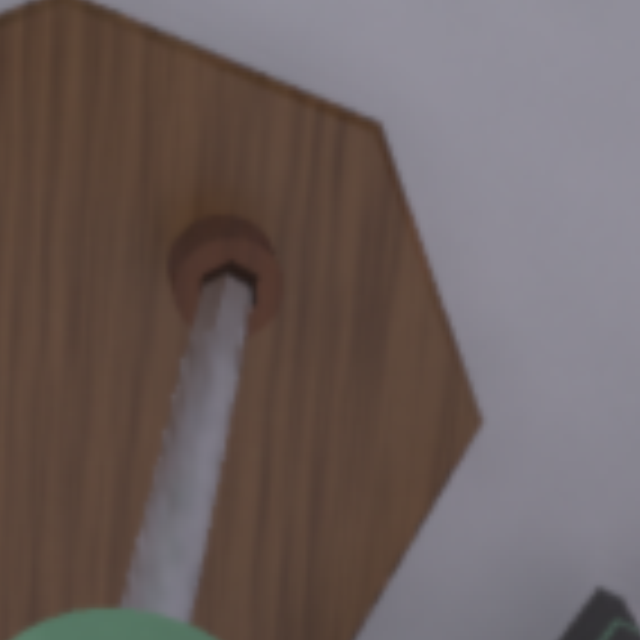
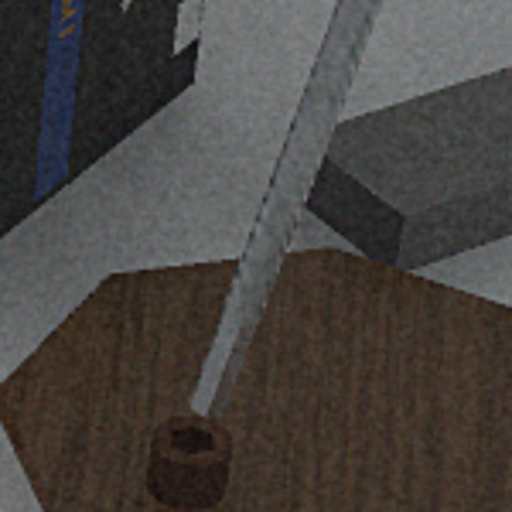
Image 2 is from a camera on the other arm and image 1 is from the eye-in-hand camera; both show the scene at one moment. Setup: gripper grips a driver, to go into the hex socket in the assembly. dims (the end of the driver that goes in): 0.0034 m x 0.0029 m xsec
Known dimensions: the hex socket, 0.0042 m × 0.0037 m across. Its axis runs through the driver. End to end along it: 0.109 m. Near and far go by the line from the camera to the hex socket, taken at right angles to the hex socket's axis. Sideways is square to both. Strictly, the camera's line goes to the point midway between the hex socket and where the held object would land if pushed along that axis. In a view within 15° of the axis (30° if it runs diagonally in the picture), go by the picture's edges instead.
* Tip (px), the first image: (226, 298)
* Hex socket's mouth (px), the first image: (229, 289)
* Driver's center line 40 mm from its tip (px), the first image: (162, 583)
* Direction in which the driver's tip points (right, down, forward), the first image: [0.27, -0.37, 0.89]
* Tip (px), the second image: (205, 408)
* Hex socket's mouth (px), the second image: (192, 440)
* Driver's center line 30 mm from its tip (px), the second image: (317, 115)
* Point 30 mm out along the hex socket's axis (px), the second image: (233, 146)
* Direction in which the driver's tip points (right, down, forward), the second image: [-0.18, 0.71, 0.68]
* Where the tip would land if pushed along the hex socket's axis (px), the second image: (199, 447)
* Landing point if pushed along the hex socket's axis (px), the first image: (219, 275)
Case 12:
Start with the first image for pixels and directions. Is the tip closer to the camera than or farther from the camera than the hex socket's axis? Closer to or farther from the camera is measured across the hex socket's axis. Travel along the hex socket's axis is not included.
Closer
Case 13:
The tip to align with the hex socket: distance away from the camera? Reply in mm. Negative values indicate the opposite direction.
1.1
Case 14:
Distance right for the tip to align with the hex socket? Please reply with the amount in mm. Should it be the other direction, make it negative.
0.3
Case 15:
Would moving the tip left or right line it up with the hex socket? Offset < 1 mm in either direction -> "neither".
neither
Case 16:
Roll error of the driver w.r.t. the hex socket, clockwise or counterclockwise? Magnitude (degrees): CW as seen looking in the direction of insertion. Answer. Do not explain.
Counterclockwise, 2°
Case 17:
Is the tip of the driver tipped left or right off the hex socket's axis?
Right
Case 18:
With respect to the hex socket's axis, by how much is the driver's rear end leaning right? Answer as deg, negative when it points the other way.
-10
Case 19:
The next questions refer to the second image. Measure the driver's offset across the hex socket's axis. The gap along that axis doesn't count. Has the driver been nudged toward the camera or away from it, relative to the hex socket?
Toward it
